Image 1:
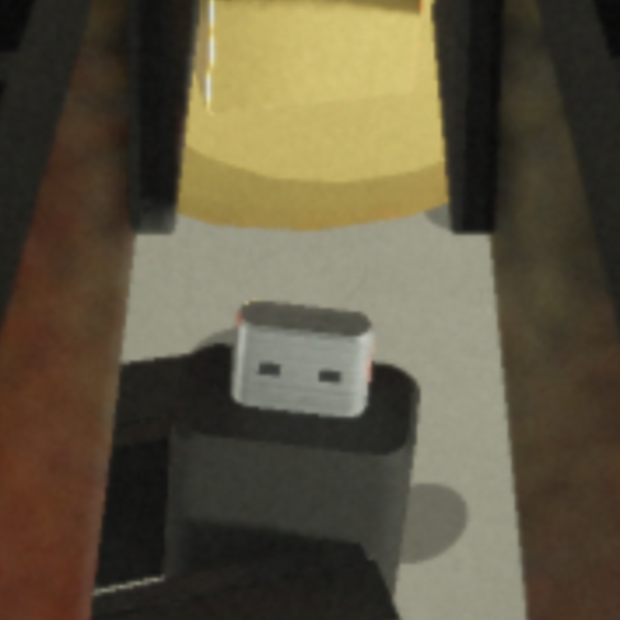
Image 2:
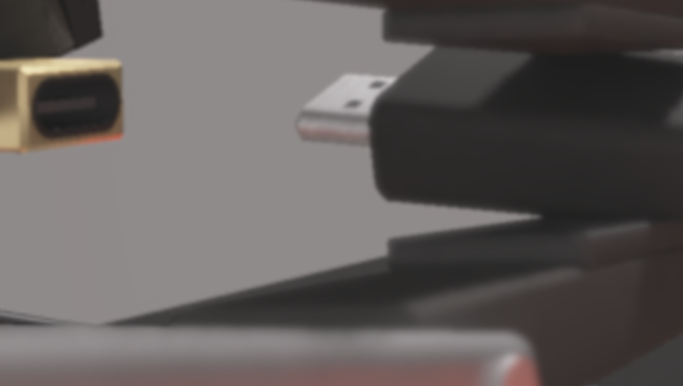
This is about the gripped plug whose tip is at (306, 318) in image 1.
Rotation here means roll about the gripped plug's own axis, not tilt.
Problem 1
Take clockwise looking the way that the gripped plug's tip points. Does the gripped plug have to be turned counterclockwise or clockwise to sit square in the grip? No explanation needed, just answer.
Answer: Clockwise
